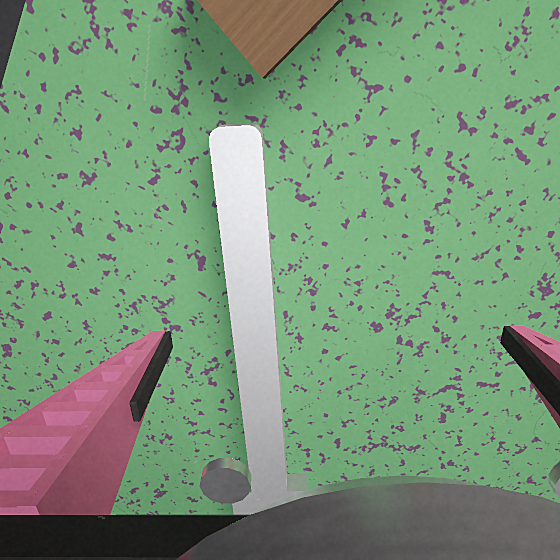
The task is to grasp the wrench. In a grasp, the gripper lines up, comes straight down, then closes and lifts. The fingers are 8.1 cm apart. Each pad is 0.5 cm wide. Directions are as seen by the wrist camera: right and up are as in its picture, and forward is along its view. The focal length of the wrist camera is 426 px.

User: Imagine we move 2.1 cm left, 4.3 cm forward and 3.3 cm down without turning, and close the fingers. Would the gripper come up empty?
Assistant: Yes

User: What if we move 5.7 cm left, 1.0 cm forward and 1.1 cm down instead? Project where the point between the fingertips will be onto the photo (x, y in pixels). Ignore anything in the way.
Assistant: (118, 372)

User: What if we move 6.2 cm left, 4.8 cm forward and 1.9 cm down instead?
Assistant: (144, 370)

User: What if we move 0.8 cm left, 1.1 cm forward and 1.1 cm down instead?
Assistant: (301, 371)

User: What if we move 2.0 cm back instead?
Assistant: (347, 349)

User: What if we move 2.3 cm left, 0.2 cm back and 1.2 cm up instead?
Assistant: (240, 286)

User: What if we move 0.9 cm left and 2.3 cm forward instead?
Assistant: (294, 326)

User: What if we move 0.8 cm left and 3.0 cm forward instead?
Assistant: (297, 324)
